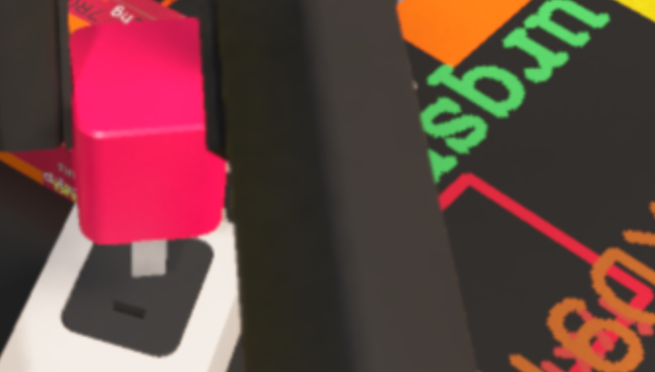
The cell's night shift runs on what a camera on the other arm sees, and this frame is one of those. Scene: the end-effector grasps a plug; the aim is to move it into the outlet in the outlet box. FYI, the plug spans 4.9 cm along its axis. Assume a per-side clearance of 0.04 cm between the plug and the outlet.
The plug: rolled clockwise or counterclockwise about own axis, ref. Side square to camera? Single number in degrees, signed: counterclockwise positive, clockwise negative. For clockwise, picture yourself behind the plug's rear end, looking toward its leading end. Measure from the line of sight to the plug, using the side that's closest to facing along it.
7
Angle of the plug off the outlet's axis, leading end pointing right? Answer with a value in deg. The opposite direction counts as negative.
0
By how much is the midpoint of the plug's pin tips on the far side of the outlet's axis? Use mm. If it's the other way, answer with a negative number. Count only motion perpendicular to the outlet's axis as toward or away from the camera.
2
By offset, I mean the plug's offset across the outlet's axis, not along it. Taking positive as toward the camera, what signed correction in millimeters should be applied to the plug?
+2 mm
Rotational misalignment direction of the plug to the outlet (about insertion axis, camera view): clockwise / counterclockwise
counterclockwise
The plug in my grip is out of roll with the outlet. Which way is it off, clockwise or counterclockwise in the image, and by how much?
Counterclockwise, by 26°.
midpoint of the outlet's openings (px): [138, 284]
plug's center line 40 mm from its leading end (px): [146, 107]
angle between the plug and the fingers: 1 degree
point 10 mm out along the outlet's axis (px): [139, 254]
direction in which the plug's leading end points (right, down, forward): [0.00, 0.63, 0.78]
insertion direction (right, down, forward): [-0.01, 0.63, 0.77]
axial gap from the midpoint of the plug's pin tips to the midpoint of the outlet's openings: 9 mm
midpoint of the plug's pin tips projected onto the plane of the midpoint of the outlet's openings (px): [143, 275]
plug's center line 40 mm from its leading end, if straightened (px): [147, 106]
